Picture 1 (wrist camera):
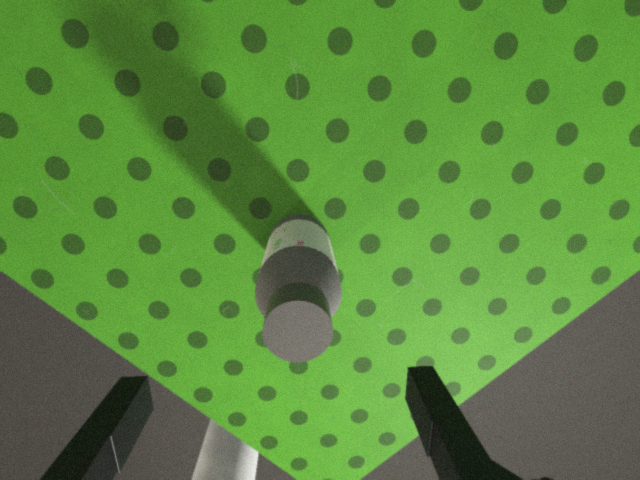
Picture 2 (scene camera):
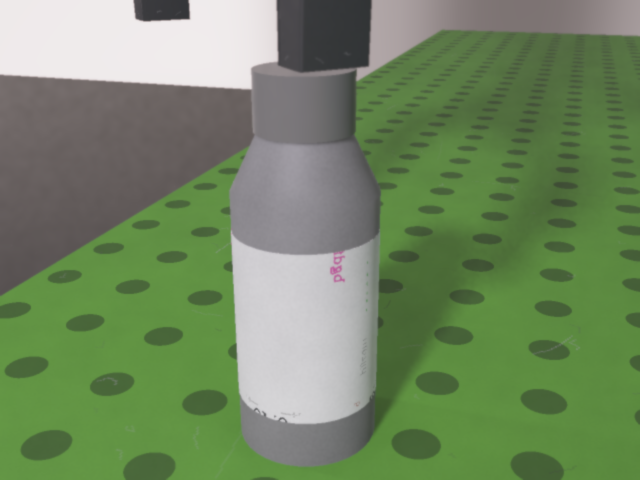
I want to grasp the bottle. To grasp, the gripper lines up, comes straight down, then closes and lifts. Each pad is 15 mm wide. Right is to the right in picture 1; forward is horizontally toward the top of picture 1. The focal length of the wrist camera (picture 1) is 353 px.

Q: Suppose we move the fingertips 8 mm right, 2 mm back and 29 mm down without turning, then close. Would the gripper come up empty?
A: Yes

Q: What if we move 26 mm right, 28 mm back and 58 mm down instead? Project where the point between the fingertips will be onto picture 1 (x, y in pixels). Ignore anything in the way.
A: (333, 355)

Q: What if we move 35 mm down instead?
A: (284, 336)
